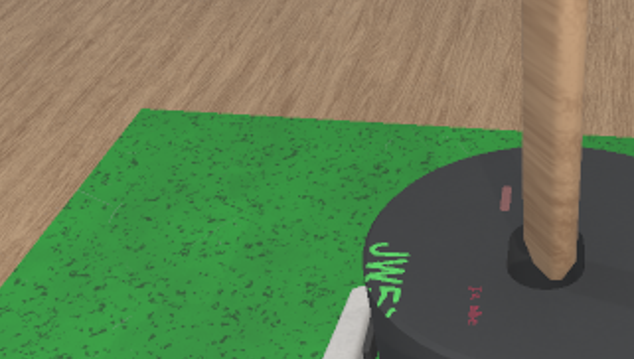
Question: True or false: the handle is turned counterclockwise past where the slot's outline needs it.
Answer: True
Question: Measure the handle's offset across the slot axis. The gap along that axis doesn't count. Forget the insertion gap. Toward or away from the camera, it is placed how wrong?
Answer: Too much toward the camera
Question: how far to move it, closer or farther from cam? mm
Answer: farther, 4.2 mm
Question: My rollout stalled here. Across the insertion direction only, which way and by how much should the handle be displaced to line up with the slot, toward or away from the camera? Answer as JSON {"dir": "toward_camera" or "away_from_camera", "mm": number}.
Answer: {"dir": "away_from_camera", "mm": 4.2}
